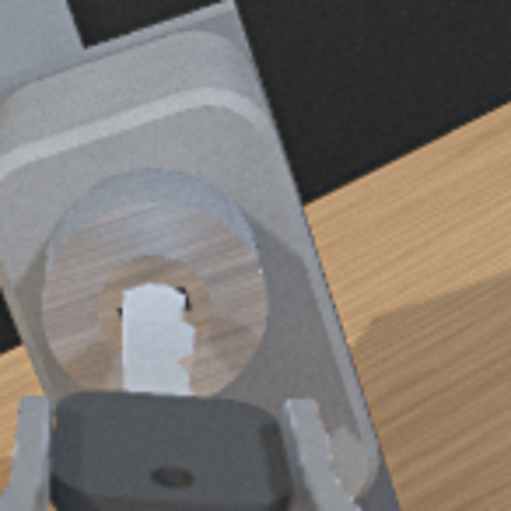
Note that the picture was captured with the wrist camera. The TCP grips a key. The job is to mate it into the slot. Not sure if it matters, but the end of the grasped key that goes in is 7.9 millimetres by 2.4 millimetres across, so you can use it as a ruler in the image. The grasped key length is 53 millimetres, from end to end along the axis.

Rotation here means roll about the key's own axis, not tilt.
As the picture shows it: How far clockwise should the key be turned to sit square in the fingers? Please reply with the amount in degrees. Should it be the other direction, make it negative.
-4

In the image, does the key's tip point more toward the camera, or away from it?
away

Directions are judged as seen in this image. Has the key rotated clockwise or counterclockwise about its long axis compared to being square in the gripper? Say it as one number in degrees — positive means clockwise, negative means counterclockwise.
4
